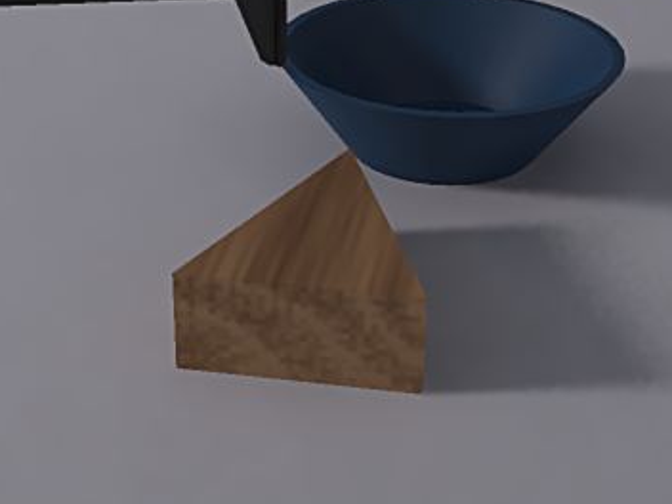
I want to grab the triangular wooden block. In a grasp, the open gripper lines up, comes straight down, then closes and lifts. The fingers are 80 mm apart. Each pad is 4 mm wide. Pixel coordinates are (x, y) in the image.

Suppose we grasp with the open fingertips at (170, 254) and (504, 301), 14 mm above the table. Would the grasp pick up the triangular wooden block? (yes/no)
yes
